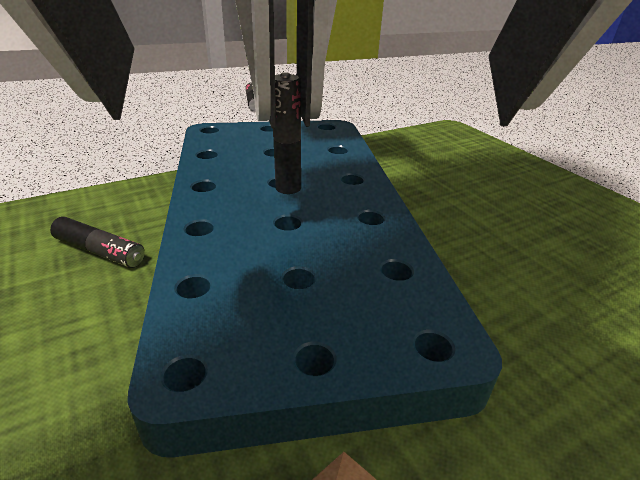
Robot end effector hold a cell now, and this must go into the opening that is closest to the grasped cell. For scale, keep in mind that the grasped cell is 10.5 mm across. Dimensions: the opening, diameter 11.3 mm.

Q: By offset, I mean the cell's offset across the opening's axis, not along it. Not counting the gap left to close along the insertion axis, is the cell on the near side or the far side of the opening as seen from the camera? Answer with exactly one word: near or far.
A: far
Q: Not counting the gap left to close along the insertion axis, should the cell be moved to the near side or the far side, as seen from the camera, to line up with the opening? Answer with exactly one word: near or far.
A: near
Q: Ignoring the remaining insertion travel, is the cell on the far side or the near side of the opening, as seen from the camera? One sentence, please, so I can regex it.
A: It is on the far side.
